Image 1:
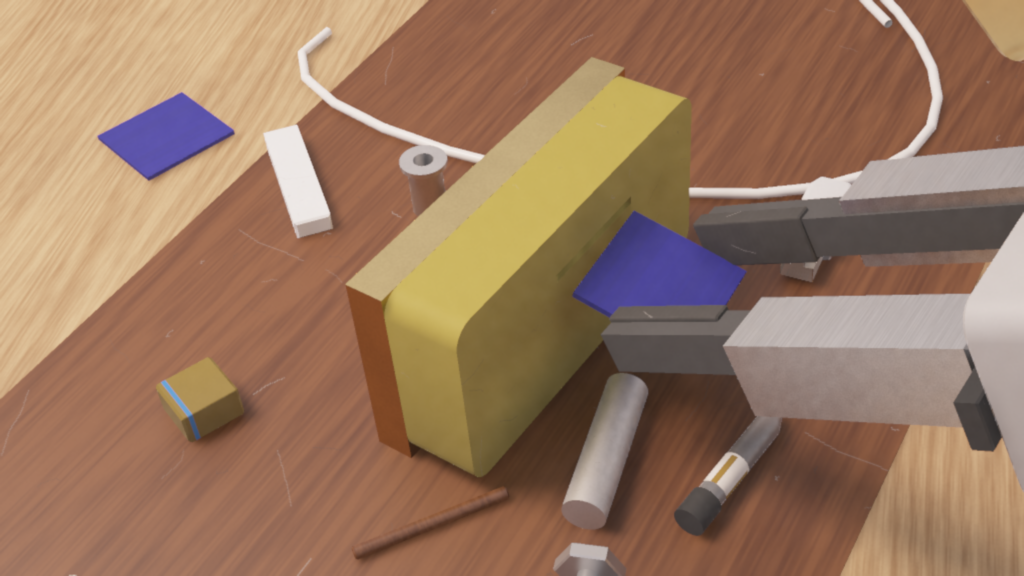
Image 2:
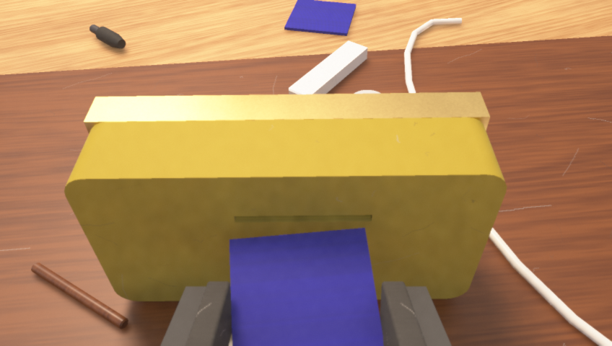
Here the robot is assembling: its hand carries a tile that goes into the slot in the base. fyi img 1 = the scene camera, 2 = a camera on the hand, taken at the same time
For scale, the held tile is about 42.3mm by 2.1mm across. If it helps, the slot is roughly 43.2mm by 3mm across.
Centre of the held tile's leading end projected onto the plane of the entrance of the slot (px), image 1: (592, 247)
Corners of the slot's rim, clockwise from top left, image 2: (233, 216), (372, 214), (371, 221), (235, 222)
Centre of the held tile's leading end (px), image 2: (297, 234)
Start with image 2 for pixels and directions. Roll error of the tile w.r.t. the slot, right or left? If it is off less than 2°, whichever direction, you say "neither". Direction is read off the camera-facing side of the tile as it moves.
neither
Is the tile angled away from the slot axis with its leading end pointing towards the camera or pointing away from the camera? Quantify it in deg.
16° towards
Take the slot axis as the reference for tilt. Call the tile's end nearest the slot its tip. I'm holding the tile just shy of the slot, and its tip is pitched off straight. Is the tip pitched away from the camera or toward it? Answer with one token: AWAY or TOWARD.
TOWARD
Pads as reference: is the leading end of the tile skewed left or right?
Left
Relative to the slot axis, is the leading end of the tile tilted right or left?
Left
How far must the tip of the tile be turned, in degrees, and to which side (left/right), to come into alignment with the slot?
6 degrees, right
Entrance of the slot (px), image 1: (594, 238)
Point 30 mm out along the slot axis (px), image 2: (302, 303)
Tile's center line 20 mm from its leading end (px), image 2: (303, 297)
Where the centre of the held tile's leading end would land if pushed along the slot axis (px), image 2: (297, 223)
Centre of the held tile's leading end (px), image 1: (603, 252)
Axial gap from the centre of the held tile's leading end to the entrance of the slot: 4.3 mm
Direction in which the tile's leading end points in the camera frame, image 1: [-0.85, -0.48, 0.19]
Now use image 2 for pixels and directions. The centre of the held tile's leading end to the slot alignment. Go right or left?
Right
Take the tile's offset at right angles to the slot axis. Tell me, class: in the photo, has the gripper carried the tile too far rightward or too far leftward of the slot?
It has carried it too far leftward.
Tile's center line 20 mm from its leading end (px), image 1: (659, 282)
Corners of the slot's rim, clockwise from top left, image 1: (630, 196), (630, 203), (557, 282), (556, 275)
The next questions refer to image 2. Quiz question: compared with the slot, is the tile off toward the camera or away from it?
Away from it
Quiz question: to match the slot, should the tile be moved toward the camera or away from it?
Toward it
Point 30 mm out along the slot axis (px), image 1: (677, 271)
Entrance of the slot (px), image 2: (303, 218)
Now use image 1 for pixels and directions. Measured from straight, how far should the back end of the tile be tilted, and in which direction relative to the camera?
16°, toward the camera
